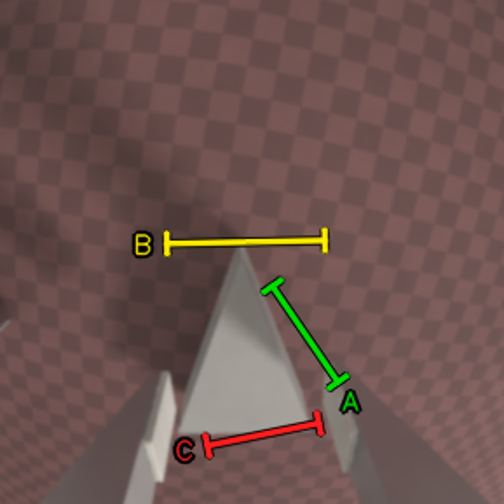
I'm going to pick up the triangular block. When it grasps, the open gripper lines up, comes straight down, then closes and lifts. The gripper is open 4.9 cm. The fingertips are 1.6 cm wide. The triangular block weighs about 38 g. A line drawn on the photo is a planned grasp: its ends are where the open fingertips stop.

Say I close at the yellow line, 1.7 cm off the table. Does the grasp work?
Yes.
